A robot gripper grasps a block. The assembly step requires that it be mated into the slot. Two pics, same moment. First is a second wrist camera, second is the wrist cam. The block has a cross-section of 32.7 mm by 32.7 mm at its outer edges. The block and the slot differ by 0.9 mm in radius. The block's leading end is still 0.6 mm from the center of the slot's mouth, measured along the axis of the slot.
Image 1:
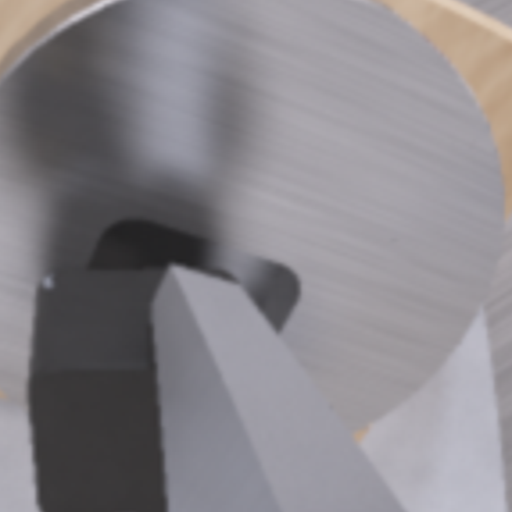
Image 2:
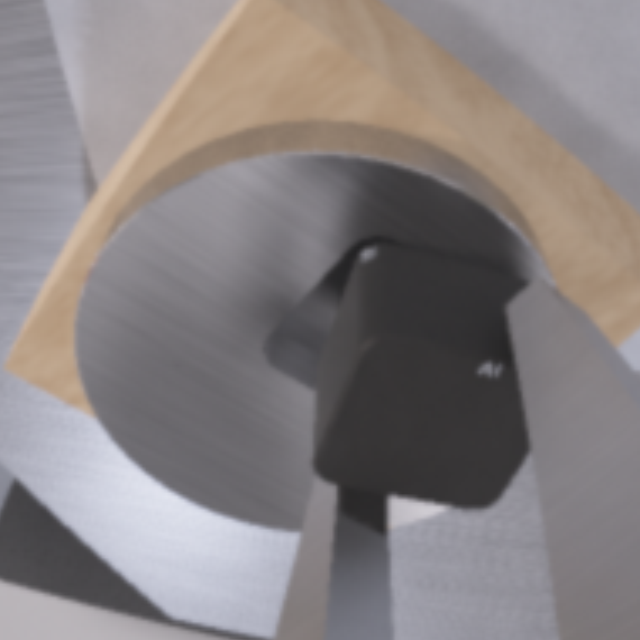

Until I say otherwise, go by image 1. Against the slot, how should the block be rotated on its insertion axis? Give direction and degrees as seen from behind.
Clockwise 21°
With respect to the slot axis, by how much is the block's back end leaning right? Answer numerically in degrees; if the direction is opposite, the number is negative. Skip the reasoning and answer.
0
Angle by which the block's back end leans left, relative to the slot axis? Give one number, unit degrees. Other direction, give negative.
0
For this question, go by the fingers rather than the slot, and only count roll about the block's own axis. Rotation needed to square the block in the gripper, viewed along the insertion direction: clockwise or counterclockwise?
Clockwise
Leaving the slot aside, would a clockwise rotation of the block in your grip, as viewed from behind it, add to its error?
No
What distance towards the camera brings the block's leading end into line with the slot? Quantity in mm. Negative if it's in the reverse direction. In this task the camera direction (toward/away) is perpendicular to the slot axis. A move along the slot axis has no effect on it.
3.5
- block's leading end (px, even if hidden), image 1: (138, 350)
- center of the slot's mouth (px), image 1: (173, 327)
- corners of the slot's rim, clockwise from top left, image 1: (111, 208), (313, 274), (224, 427), (40, 377)
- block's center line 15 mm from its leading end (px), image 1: (142, 410)
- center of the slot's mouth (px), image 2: (386, 342)
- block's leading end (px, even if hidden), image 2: (425, 334)
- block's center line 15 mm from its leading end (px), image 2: (432, 392)
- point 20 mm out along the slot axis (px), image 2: (390, 421)
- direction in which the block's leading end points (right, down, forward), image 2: [0.01, -0.61, 0.80]
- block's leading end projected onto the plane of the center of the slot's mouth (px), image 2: (425, 332)
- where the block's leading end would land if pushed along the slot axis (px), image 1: (137, 348)
